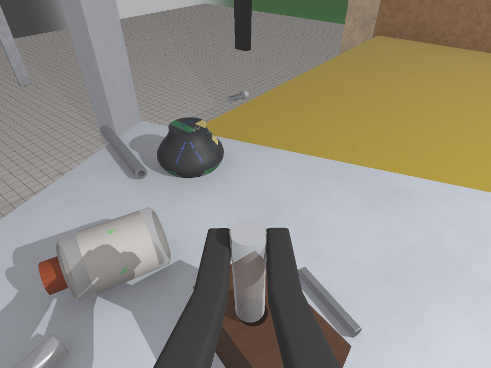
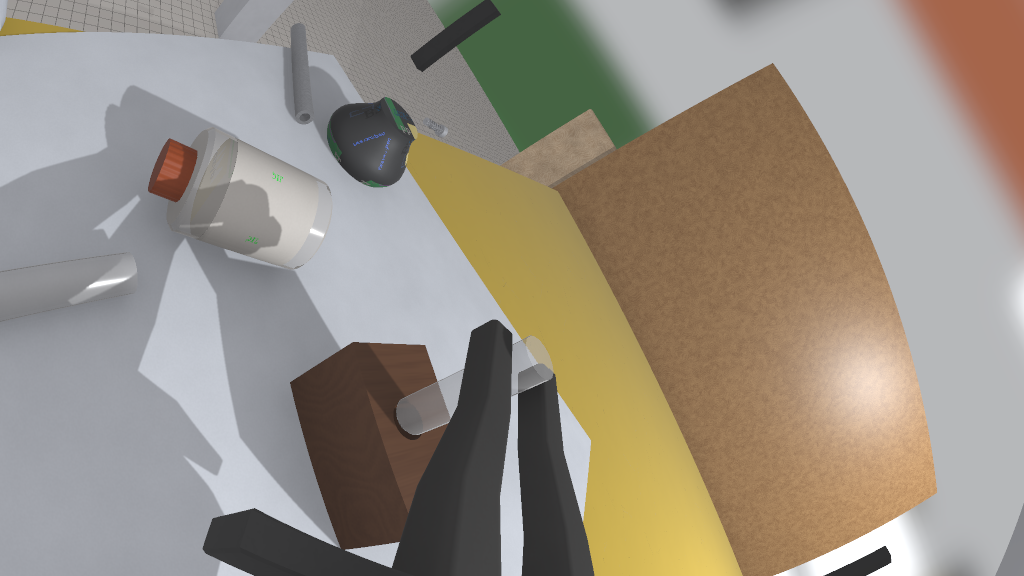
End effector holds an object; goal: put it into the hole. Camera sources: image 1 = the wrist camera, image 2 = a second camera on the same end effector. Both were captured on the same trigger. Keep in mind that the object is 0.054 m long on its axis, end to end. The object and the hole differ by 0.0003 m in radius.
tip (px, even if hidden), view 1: [250, 309]
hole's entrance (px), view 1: [252, 312]
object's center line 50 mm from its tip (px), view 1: [248, 238]
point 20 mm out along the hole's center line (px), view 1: [253, 286]
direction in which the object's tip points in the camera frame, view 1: [0.02, 0.78, 0.63]
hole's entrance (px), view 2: [408, 420]
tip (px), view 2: [409, 416]
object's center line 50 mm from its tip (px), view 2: [528, 363]
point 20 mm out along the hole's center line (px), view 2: [451, 402]
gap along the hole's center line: 1.9 mm
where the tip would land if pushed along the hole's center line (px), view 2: [405, 418]
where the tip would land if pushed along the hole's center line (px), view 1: [250, 312]
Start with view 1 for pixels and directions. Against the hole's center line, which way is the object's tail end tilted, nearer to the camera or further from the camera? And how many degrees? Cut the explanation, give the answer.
nearer, 1 degree
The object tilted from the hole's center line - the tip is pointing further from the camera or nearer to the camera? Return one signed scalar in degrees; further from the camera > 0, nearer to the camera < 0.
1
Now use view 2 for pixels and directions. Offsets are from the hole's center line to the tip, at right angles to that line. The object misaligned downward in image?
No
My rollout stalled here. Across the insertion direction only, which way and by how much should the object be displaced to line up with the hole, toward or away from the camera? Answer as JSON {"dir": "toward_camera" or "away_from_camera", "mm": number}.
{"dir": "away_from_camera", "mm": 0.9}
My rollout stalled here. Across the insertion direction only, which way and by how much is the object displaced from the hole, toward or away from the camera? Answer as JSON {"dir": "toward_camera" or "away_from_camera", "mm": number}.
{"dir": "toward_camera", "mm": 0.9}
